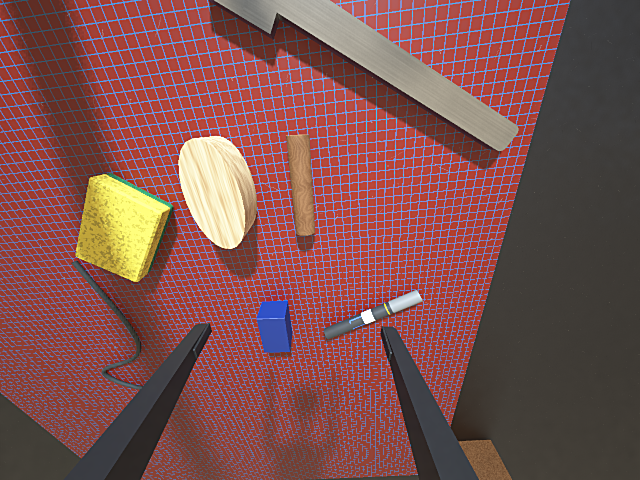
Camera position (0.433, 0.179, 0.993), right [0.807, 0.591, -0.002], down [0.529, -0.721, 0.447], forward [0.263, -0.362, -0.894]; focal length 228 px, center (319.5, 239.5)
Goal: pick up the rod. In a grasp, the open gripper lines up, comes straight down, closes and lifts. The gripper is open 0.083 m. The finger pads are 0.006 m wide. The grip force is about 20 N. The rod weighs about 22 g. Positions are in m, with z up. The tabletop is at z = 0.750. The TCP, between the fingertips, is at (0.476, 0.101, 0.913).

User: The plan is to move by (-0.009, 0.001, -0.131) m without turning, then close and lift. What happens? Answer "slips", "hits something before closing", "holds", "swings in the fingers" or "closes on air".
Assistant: closes on air

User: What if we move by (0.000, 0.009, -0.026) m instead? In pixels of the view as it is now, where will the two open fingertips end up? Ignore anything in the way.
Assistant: (236, 283) and (380, 285)

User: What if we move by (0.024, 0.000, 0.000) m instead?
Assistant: (254, 347) and (415, 349)

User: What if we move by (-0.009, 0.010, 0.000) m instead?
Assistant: (203, 306) and (382, 309)

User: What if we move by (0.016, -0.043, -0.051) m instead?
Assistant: (235, 316) and (342, 318)
